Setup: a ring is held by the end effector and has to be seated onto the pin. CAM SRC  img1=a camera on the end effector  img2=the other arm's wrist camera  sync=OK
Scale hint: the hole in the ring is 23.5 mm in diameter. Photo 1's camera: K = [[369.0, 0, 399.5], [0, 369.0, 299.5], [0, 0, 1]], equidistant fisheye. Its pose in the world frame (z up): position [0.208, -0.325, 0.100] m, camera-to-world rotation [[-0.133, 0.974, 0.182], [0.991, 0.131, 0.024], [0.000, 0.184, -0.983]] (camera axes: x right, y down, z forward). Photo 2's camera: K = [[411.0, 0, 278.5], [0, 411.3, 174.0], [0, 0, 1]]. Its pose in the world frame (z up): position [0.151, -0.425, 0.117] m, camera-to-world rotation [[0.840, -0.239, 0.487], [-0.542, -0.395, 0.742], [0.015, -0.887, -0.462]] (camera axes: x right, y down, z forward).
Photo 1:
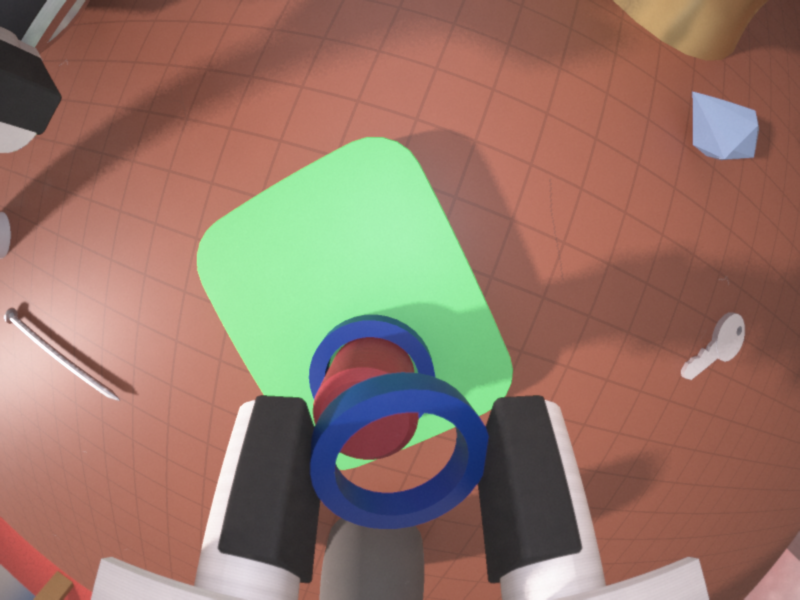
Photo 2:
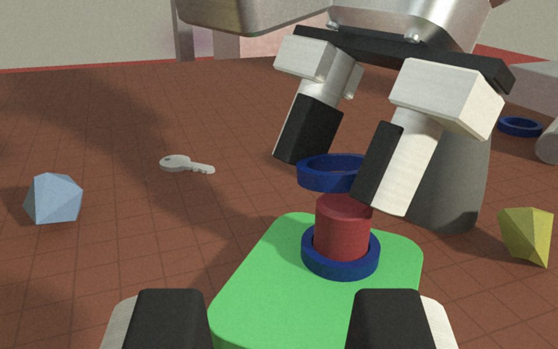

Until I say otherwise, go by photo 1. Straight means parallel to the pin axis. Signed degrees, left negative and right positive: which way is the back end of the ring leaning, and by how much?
+12°
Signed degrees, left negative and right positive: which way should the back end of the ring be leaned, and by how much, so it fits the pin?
-12°
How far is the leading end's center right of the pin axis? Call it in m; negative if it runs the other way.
0.0066
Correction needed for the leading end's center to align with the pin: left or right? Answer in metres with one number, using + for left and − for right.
0.0066
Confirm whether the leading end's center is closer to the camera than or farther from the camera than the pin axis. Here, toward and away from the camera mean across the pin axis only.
Farther
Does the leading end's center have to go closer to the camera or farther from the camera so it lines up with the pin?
Closer
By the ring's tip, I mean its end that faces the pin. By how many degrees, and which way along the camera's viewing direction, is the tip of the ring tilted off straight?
2° toward the camera
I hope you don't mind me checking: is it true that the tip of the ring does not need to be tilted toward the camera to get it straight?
Yes
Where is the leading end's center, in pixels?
[396, 447]
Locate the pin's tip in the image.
[364, 421]
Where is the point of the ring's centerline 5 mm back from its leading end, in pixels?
[401, 463]
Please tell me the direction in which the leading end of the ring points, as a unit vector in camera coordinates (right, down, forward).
[-0.19, -0.24, 0.95]
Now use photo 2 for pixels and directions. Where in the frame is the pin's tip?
[344, 200]
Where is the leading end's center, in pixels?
[337, 179]
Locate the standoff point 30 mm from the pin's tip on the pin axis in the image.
[352, 125]
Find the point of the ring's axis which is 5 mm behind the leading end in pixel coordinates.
[337, 167]
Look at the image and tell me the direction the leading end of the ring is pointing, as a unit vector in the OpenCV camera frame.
[0.07, 0.95, 0.29]
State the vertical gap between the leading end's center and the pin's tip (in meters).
0.0054 m
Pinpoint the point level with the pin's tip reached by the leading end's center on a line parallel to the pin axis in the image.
[336, 191]
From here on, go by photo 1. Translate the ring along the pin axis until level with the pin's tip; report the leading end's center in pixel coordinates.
[396, 432]
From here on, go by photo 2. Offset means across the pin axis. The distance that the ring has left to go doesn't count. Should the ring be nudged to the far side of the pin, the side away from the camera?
No
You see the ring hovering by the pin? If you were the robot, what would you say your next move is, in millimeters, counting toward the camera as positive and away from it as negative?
+6.0 mm
